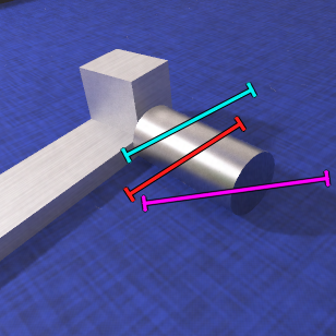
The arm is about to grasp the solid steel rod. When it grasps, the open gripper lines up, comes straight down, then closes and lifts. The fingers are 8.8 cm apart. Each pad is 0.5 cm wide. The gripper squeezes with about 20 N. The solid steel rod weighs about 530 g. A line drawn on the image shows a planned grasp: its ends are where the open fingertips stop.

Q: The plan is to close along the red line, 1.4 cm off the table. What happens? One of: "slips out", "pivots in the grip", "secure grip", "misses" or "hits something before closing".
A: secure grip
